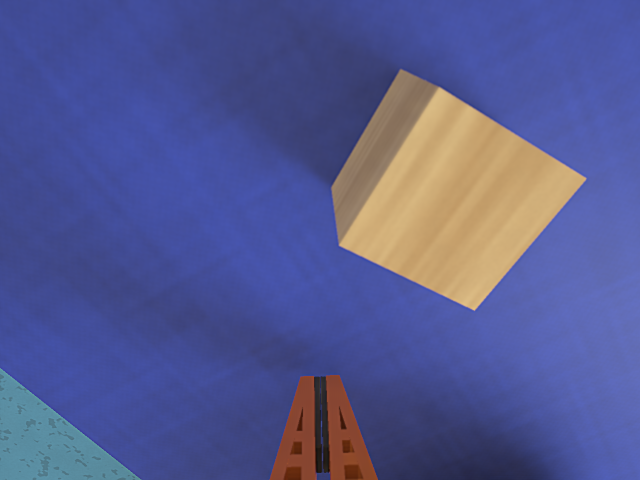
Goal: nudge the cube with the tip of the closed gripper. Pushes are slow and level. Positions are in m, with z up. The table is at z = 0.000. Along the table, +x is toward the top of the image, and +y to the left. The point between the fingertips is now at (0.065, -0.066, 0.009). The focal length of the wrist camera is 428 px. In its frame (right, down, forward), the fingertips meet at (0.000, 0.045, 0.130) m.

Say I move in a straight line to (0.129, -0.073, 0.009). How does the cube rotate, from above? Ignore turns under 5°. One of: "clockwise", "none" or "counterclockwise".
clockwise
